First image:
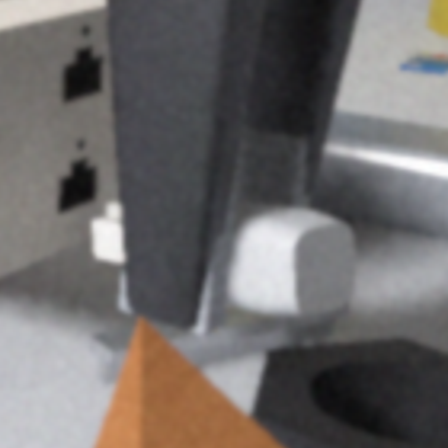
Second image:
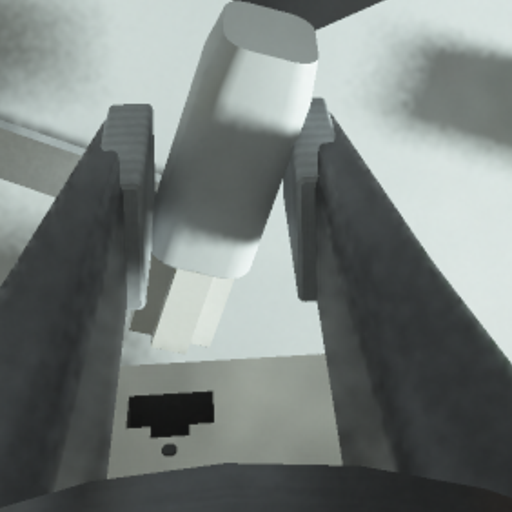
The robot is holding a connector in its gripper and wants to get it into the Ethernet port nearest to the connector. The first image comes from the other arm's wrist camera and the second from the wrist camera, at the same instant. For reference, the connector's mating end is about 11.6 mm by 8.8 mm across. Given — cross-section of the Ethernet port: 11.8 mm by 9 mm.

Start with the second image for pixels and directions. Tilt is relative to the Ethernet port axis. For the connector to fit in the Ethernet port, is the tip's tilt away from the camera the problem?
Yes
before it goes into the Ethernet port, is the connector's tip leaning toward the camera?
no
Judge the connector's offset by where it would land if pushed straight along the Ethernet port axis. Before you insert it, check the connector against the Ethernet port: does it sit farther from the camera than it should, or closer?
Farther
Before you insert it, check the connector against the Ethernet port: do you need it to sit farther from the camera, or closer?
Closer
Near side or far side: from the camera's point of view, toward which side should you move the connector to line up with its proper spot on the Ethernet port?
Near side
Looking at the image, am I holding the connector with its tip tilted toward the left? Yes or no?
Yes
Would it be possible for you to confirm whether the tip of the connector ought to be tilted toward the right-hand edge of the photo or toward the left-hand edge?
It ought to be tilted toward the right-hand edge.
